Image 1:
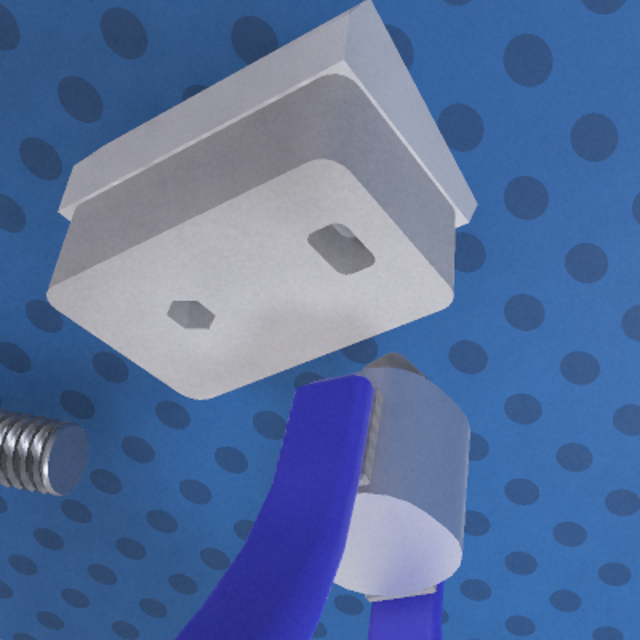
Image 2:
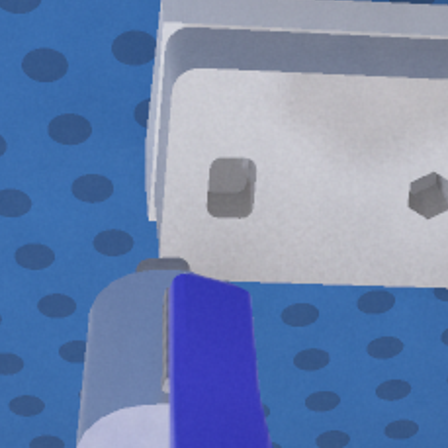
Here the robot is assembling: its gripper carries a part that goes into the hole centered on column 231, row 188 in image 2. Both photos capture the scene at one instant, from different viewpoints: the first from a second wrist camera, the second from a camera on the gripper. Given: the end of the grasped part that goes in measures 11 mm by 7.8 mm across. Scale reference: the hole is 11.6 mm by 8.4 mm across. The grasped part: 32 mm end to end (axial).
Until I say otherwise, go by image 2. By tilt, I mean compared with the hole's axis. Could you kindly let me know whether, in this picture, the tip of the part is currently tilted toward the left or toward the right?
The tip is tilted toward the right.
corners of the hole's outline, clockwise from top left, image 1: [301, 237], [340, 219], [380, 262], [343, 277]

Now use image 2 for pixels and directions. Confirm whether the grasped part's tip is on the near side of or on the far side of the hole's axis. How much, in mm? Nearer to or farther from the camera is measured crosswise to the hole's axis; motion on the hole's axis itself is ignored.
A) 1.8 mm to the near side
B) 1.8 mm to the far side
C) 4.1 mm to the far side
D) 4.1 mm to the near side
D

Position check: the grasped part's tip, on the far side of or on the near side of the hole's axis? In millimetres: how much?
4.1 mm to the near side

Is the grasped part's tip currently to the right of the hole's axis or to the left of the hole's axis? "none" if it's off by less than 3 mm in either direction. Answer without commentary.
left

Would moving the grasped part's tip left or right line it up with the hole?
right
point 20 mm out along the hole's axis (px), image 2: [246, 247]

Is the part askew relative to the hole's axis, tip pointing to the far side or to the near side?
near side

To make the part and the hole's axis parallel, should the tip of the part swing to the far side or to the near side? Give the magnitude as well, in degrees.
8° to the far side
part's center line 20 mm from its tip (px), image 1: [386, 478]
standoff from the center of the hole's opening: 33.6 mm
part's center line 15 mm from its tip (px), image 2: [163, 366]
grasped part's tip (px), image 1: [400, 380]

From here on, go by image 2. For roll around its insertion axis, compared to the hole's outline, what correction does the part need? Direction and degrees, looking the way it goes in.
Clockwise 7°

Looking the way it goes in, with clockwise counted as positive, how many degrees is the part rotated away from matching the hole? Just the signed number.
-7
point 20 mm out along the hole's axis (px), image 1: [332, 336]
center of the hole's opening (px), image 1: [341, 249]
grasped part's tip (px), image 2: [164, 287]

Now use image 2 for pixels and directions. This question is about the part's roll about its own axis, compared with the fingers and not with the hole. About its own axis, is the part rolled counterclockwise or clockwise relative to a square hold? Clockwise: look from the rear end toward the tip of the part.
counterclockwise
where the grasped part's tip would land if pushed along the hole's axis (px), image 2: [154, 180]
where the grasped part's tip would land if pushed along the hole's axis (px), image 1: [409, 225]

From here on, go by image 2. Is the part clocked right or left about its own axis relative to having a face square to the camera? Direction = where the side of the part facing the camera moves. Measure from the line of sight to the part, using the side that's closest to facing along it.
left
